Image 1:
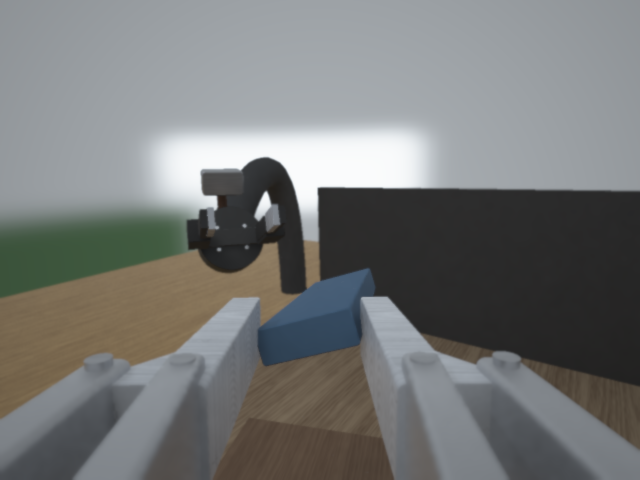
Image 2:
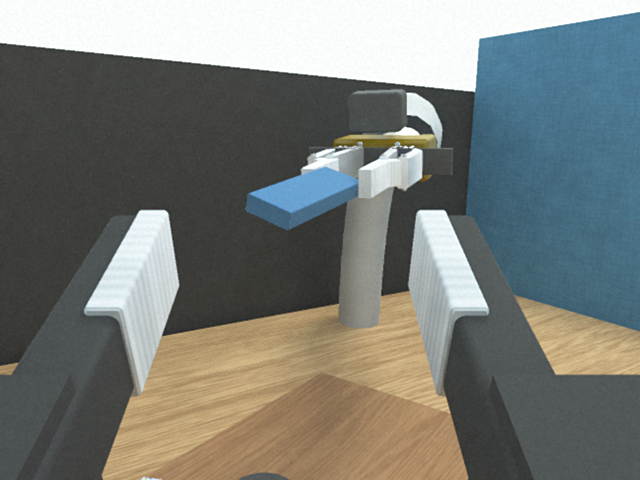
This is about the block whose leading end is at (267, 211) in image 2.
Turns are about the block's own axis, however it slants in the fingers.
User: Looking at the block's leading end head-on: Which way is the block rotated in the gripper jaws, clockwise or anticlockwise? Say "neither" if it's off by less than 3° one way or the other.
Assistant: clockwise
